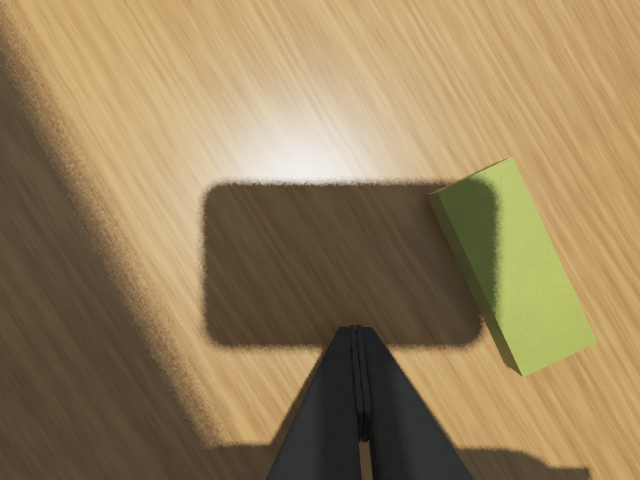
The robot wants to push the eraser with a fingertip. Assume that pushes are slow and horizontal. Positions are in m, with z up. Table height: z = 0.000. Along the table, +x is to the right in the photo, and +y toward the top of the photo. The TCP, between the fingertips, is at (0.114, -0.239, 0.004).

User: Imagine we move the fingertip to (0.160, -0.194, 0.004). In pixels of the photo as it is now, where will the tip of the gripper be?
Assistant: (530, 169)

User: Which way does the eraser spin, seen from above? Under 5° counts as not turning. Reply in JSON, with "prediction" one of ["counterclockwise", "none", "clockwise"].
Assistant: {"prediction": "clockwise"}
